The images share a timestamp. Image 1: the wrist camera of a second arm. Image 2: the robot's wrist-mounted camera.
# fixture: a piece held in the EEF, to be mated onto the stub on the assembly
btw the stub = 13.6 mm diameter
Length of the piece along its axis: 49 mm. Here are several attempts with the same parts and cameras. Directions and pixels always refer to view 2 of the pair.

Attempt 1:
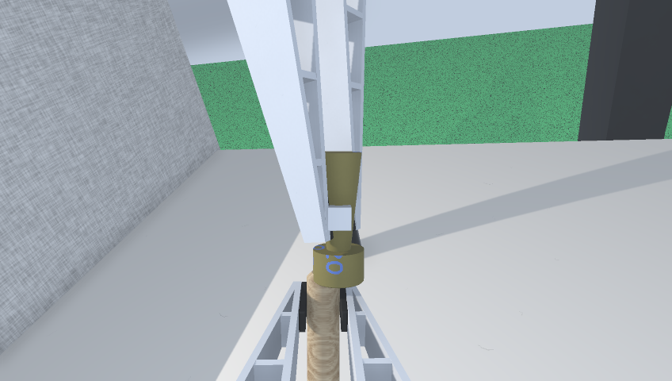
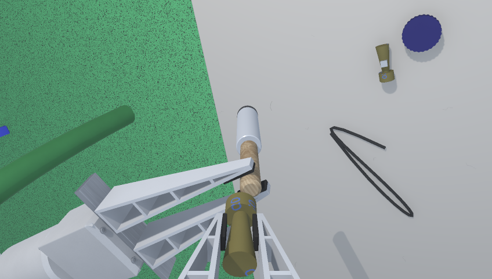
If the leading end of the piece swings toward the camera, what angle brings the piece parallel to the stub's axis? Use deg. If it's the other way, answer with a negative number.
0

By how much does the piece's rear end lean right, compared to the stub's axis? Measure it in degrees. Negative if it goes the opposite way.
-1

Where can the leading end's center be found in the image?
[241, 204]

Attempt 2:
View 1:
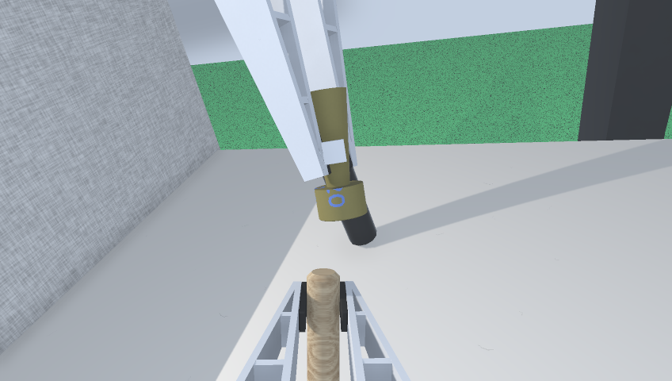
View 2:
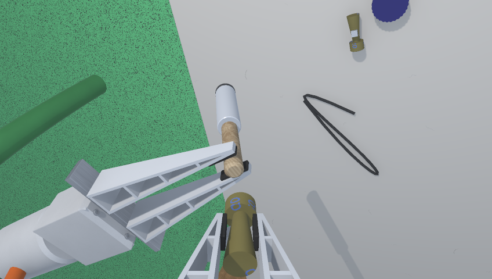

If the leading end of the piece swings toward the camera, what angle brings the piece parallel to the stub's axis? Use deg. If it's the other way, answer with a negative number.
8

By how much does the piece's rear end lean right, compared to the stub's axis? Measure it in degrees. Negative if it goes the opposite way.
-5

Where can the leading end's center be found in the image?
[240, 204]

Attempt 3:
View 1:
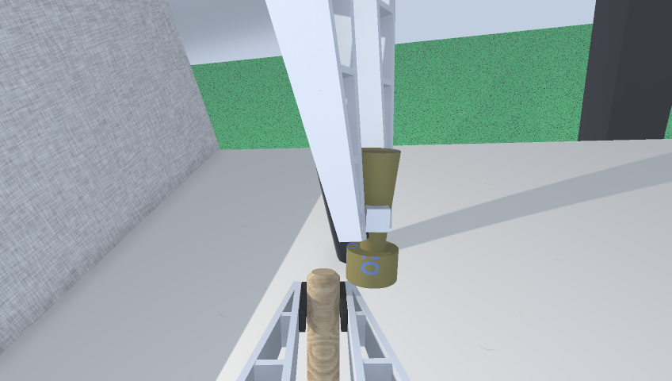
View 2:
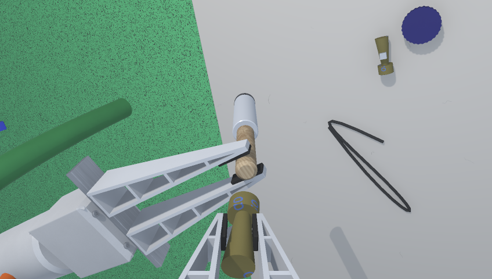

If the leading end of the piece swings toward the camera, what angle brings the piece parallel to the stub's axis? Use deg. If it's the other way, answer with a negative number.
-3

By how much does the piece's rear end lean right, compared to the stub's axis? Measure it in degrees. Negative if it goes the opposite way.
-4

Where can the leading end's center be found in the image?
[244, 203]

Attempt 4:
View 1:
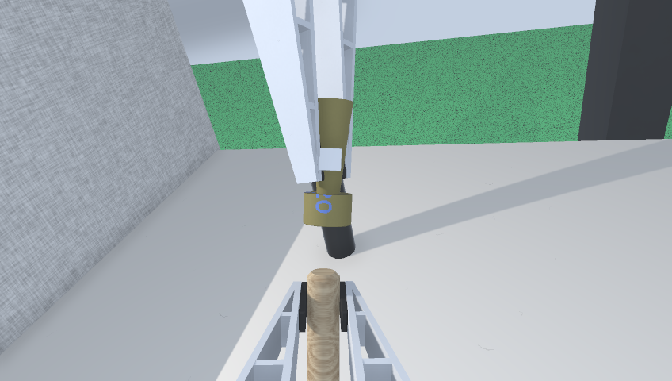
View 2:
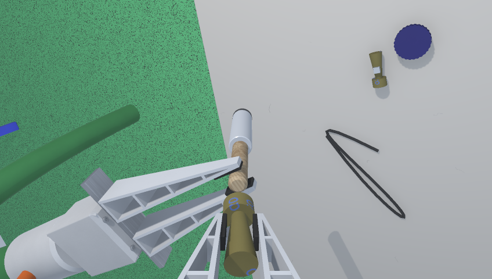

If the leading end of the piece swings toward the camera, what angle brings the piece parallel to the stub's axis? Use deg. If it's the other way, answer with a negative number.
0

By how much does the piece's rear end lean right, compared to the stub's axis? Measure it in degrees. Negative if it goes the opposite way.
4

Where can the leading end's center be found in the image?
[238, 204]

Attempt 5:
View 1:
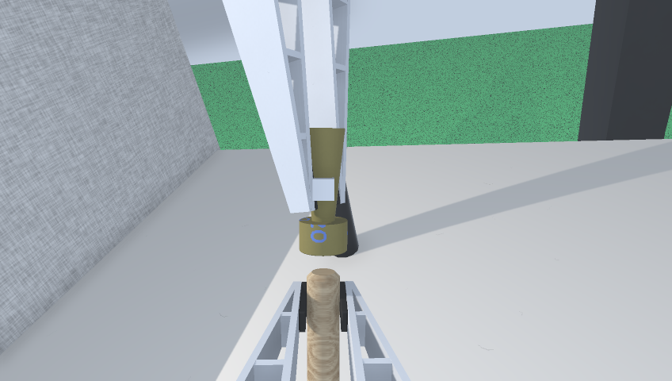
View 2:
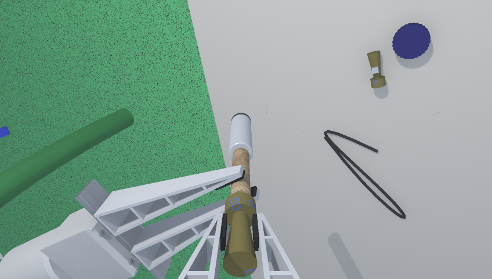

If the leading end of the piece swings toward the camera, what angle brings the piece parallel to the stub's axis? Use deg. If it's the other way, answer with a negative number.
0

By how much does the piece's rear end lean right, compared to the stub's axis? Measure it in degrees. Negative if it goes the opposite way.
0

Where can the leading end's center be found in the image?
[240, 204]
